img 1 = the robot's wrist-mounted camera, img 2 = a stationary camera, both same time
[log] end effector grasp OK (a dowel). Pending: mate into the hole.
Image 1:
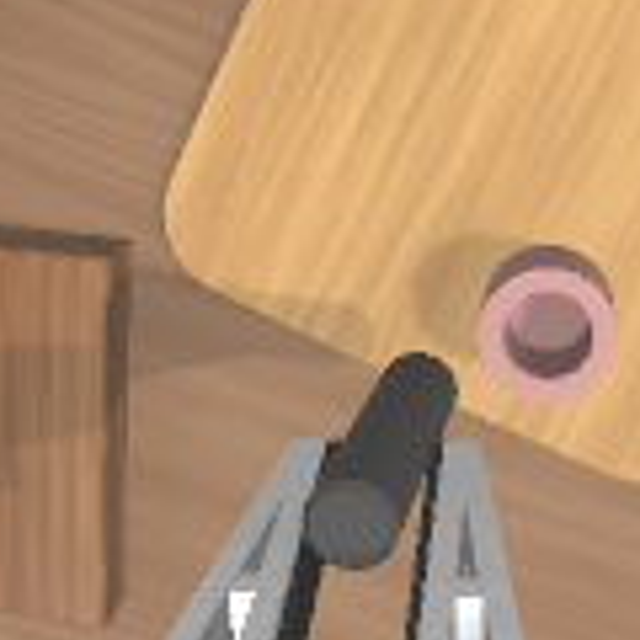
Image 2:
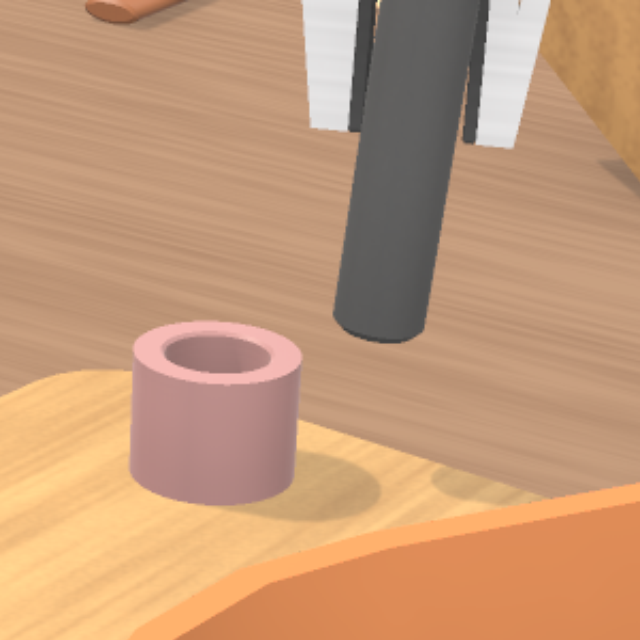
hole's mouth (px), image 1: (548, 336)
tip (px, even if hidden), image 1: (419, 387)
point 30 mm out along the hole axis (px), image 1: (548, 417)
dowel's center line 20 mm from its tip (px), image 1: (391, 443)
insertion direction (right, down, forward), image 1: [0.01, -0.22, 0.98]
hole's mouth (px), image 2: (217, 351)
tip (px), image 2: (377, 328)
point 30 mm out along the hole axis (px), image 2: (232, 66)
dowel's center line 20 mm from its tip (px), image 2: (406, 146)
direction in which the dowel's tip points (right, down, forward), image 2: [-0.16, 0.88, 0.44]
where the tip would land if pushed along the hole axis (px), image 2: (375, 347)
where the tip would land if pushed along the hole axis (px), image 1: (421, 382)

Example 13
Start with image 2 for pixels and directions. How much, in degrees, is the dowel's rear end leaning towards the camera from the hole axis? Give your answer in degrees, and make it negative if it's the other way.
+0.4

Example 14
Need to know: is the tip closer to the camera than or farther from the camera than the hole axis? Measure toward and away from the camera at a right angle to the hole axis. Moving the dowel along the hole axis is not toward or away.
farther

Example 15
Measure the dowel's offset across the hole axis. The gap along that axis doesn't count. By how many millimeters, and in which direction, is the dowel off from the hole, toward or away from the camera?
4 mm away from the camera

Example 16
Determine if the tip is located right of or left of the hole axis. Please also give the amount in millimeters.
16 mm right

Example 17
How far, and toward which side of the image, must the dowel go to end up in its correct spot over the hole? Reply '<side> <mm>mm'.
left 16mm

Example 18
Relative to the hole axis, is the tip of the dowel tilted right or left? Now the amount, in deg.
4.2 degrees left

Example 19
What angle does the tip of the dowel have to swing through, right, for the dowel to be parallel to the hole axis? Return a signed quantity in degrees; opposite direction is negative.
+4.2

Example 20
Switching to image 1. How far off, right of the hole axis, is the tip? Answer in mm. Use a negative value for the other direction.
-15

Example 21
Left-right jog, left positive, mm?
-15 mm
